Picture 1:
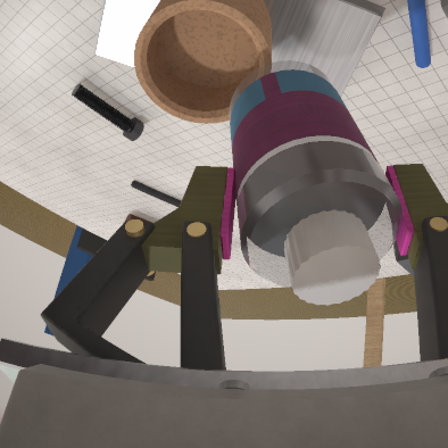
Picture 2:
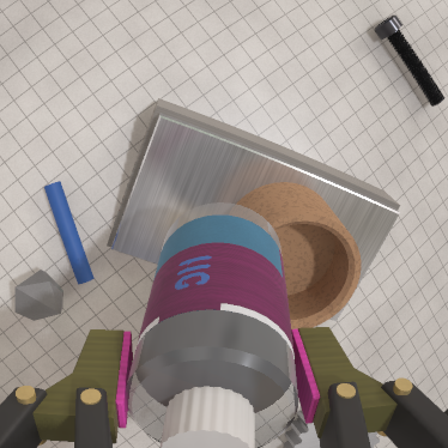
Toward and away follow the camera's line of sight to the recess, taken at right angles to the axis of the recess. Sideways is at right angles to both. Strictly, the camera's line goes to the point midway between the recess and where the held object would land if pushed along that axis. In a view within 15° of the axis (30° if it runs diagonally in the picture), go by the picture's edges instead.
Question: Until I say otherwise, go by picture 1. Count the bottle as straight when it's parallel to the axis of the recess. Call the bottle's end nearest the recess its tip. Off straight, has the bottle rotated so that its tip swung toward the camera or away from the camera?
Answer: Away from the camera

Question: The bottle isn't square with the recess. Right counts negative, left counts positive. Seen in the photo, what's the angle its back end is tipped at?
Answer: -6°

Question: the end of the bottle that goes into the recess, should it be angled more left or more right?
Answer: right

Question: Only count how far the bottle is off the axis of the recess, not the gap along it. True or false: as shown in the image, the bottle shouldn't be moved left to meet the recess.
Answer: False

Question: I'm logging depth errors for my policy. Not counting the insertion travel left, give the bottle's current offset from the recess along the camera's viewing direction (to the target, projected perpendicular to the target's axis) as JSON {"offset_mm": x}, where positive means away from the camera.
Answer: {"offset_mm": 10.8}
